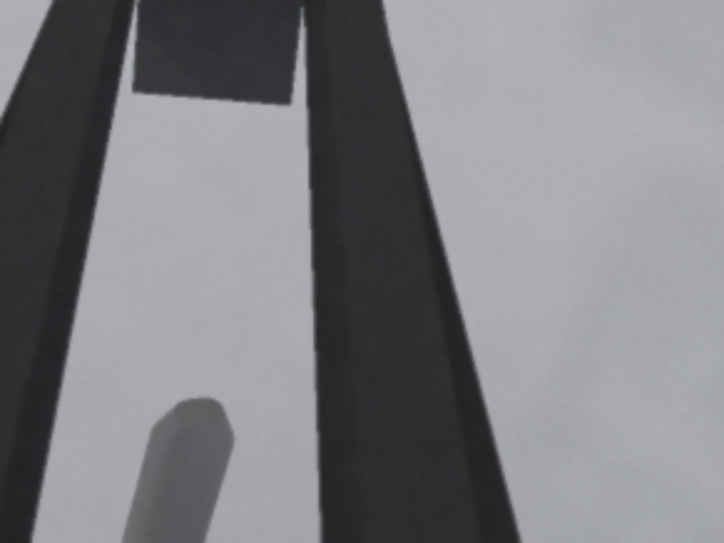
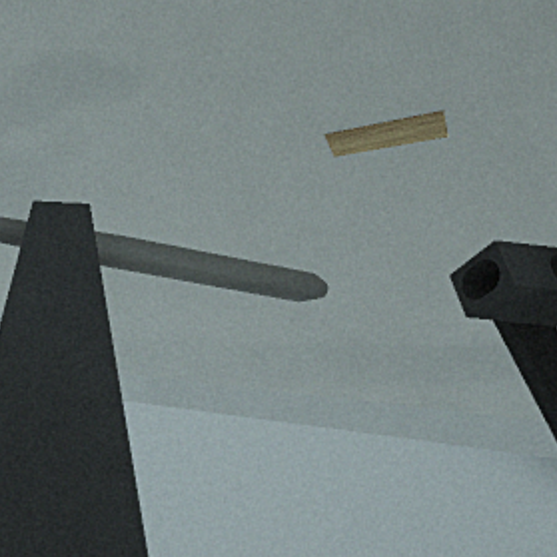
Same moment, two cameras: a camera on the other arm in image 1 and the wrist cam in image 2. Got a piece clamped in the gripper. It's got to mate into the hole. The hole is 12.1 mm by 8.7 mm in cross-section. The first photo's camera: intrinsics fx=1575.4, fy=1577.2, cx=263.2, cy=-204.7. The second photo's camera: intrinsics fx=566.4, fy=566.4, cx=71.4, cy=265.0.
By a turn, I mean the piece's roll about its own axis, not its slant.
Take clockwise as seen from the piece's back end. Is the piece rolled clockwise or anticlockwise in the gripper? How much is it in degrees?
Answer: clockwise, 21.8 degrees

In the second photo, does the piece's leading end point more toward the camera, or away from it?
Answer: away
